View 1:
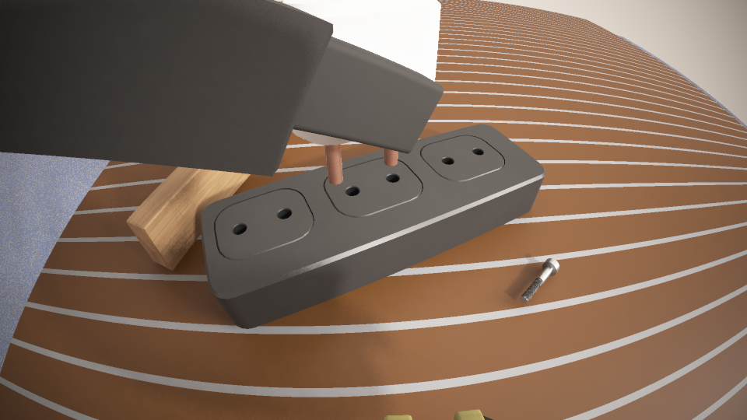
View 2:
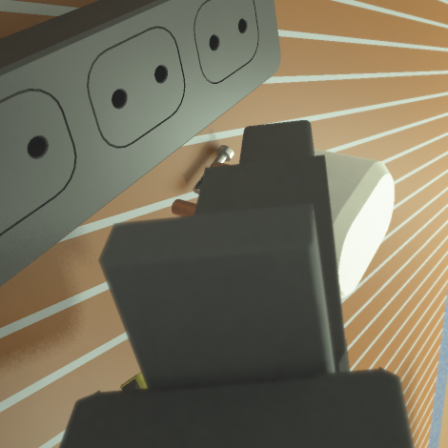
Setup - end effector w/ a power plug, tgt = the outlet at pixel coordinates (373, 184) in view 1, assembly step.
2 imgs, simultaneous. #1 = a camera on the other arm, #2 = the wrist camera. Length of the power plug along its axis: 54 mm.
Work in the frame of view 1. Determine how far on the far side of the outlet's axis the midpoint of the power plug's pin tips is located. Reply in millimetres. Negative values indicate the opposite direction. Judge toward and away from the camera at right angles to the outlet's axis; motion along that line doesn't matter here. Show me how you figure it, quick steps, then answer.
View 1: leading end at (364, 172), outlet at (373, 184)
View 2: leading end at (196, 186), outlet at (141, 85)
Let g be the gap along the axis, d the offset away from view 1's camera, and s the offset to the right in view 1
s ≈ -3.1 mm
In view 1 it looks 3.8 mm out along the axis: 0.76 g + 0.65 d + 0.01 s = 3.8
In view 2 it looks 26.5 mm across the axis (down is positive): -1.0 d - 0.1 s = 26.5
Solving: g = 27.4 mm, d = -26.2 mm
=> -26.2

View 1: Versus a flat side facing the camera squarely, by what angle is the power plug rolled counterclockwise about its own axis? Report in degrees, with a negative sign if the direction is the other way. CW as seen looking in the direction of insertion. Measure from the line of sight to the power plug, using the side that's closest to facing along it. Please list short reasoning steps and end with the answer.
Across its leading end, its midline runs from (329, 183) to (396, 161)
Square to the camera, that would run from (327, 173) to (401, 170)
So it's rolled about 25° counterclockwise
=> +25

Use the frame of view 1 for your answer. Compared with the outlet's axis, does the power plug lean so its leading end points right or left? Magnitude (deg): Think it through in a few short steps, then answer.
Leading end at (364, 172)
50 mm back along its center line: (359, 7)
If it were straight, that would be at (359, 7)
The difference has a component of 0.0 px right
At about 4.29 px/mm, that's 0.0 / 4.29 = 0.0 mm
Its rear end leans asin(0.0 / 50) = 0° that way
=> 0°

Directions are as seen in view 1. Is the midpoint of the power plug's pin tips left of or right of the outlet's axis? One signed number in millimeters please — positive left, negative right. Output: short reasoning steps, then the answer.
Leading end at (364, 172), outlet at (373, 184)
Gap along the axis ≈ 27.5 mm
Pushed straight in, it lands at (366, 231)
Its miss has a component of 7.8 px left
Scale that way ≈ 2.53 px/mm
Offset = 7.8 / 2.53 = 3.1 mm
=> +3.1

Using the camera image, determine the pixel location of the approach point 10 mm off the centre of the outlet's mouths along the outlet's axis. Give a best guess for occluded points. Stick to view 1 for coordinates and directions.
(372, 165)

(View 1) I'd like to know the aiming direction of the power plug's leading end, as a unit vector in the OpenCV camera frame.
[0.01, 0.71, 0.70]

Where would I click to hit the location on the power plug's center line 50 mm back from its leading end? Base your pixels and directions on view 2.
(356, 227)

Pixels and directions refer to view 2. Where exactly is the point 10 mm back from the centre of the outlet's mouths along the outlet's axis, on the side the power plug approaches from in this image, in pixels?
(165, 89)

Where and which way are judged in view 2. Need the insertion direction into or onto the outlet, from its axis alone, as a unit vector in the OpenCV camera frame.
[-0.87, -0.13, 0.48]

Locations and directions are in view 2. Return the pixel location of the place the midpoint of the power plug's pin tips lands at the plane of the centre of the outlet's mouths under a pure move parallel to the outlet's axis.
(127, 169)

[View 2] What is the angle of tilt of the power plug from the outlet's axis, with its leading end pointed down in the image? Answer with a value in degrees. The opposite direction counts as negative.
0
